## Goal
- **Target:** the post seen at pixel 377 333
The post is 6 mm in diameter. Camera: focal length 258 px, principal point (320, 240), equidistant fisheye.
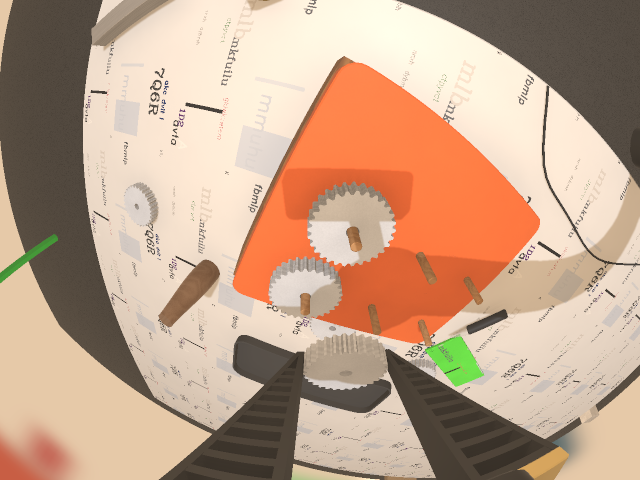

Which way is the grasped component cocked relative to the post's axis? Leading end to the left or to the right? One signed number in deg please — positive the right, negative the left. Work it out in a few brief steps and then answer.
Leading end at (344, 356)
10 mm back along its center line: (345, 370)
If it were straight, that would be at (346, 371)
The difference has a component of 0.5 px to the left
At about 1.75 px/mm, that's 0.5 / 1.75 = 0.3 mm
Its rear end leans asin(0.3 / 10) = 2° that way, so its leading end points to the right
Answer: +2
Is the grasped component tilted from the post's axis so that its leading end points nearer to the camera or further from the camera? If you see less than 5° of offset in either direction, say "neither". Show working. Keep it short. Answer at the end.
If it were straight, the grasped component would be seen about 62° from end-on
It's seen about 59° from end-on
Its rear end leans 62 - 59 = 3° nearer to the camera, so its leading end points further from the camera
Answer: neither
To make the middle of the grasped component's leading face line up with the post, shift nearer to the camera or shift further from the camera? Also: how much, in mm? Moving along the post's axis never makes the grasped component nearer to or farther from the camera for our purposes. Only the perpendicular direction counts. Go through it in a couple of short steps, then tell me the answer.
Leading end at (344, 356), post at (377, 333)
Gap along the axis ≈ 24.4 mm
Pushed straight on, it lands at (341, 324)
Its miss has a component of 15.3 px nearer to the camera
Scale that way ≈ 0.8 px/mm
Offset = 15.3 / 0.8 = 19.1 mm
Answer: 19.1 mm further
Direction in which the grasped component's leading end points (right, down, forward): [0.00, -0.54, 0.84]
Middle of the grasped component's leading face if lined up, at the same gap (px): (383, 363)
